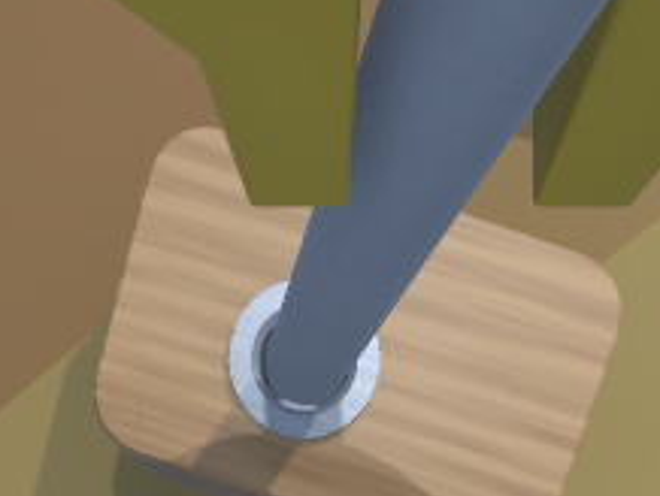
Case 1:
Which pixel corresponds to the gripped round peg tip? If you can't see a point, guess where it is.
(304, 366)

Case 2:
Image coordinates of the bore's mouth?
(304, 359)

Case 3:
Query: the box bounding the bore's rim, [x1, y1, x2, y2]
[258, 310, 350, 408]

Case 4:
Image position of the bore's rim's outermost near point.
(306, 408)

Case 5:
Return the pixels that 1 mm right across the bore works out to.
6.7

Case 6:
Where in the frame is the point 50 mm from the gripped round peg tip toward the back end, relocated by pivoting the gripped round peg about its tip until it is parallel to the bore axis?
(295, 174)

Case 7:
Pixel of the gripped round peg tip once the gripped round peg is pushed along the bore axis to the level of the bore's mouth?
(304, 375)

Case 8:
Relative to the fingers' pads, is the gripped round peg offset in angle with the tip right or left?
Left

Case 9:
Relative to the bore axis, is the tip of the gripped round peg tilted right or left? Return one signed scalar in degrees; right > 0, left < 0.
-9

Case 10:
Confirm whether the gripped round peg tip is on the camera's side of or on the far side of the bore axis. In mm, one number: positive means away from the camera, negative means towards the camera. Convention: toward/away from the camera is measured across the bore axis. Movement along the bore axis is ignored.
-2.2

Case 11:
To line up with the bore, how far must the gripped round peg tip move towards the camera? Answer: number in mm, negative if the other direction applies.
-2.2
